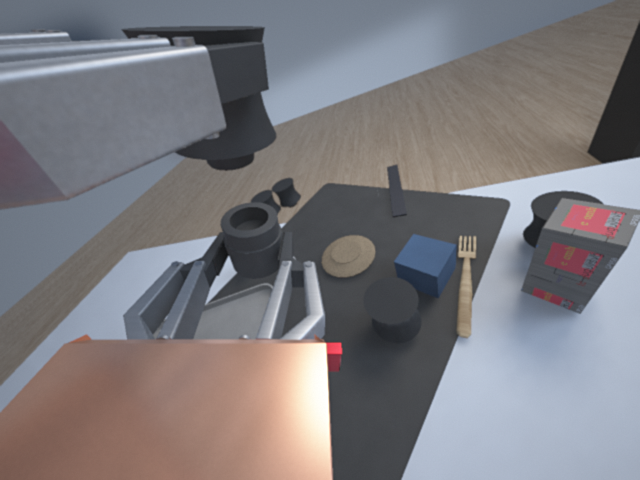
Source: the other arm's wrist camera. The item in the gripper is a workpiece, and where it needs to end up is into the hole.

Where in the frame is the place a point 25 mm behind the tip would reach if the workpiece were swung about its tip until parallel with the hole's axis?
(219, 112)

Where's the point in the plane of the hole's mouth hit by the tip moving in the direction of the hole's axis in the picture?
(247, 220)

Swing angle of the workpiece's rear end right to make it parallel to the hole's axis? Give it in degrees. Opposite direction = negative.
0

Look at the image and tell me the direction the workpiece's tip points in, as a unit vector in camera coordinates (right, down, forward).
[0.00, 0.73, 0.69]

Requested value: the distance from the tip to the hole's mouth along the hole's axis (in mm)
45

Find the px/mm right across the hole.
1.4

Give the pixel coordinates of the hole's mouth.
(249, 218)

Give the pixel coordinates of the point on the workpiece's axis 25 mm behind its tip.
(219, 112)

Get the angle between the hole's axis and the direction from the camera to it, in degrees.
53

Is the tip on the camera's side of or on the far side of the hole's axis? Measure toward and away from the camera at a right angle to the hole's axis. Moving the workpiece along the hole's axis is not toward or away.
camera's side

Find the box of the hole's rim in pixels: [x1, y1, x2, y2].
[229, 206, 268, 230]
